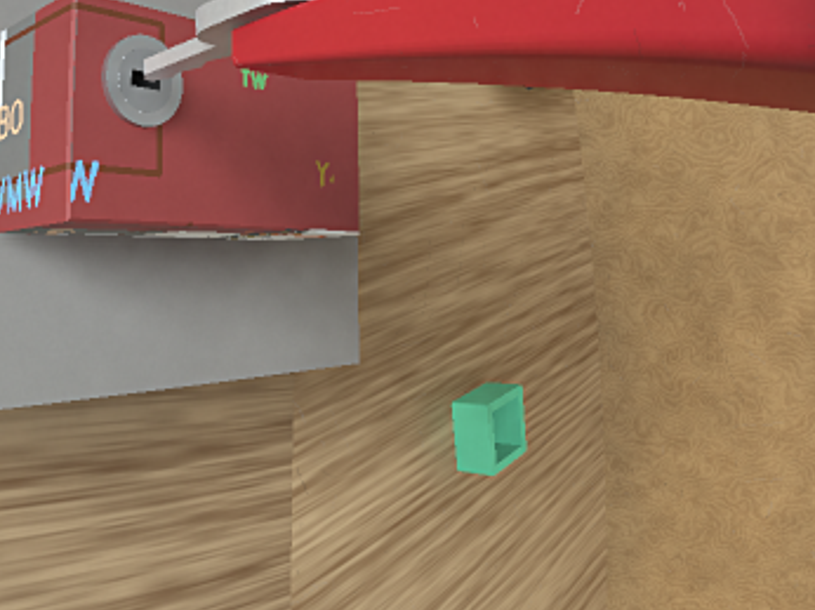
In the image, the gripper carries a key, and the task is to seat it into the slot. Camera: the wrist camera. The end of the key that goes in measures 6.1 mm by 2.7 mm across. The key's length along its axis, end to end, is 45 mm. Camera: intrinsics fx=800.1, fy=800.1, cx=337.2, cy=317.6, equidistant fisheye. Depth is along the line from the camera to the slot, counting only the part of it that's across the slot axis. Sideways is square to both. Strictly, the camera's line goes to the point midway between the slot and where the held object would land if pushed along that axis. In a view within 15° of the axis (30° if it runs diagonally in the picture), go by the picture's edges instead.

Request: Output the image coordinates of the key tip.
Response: [148, 73]
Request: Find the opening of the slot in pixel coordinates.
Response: [145, 80]
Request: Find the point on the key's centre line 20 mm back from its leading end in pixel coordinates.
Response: [224, 42]
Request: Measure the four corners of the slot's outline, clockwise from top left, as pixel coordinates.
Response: [131, 69], [160, 74], [159, 90], [130, 85]
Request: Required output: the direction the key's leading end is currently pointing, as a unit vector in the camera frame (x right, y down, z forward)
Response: [-0.76, 0.02, 0.65]
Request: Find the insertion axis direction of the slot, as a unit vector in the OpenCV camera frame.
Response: [-0.76, -0.02, 0.65]
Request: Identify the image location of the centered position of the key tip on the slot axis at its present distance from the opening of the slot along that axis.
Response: [160, 74]
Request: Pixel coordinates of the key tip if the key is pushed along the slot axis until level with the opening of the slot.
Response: [133, 78]
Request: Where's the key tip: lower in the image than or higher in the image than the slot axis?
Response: higher
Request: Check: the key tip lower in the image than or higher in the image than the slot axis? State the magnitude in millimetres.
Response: higher, 1.0 mm
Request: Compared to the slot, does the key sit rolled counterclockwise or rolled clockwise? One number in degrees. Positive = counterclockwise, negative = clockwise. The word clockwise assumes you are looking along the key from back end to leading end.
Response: 3
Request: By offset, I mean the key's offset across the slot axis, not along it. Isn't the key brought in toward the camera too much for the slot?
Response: Yes
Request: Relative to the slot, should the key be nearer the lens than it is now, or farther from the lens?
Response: Farther
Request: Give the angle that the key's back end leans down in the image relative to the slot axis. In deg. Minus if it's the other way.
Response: -2
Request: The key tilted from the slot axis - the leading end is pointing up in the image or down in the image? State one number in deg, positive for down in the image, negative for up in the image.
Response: 2
